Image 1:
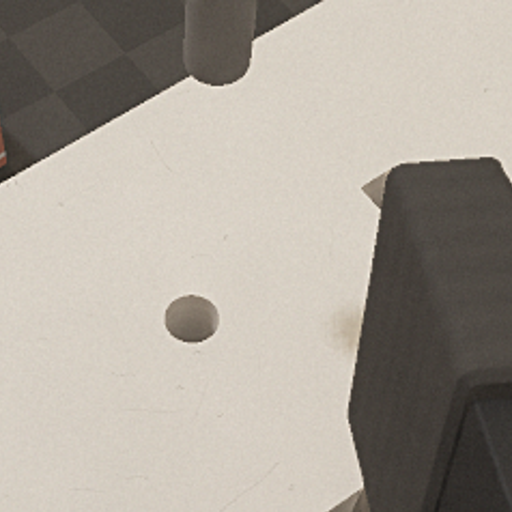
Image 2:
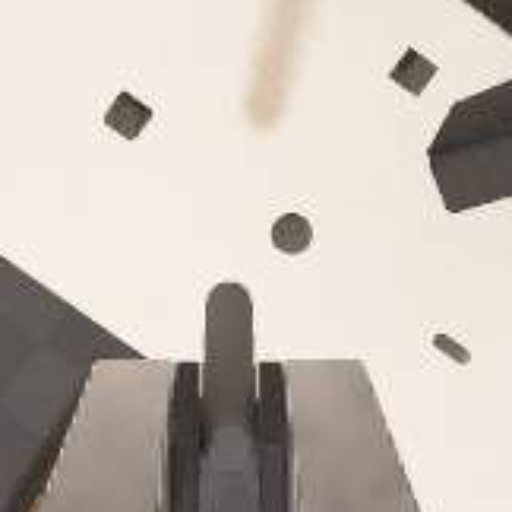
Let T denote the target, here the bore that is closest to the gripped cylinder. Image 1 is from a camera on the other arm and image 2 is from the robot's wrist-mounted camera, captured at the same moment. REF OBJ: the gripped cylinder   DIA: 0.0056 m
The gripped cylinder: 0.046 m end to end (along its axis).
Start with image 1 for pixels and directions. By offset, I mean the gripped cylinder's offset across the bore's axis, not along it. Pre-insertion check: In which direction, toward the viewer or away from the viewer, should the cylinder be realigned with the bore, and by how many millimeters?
Toward the viewer, 8.0 mm

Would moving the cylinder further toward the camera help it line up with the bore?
Yes
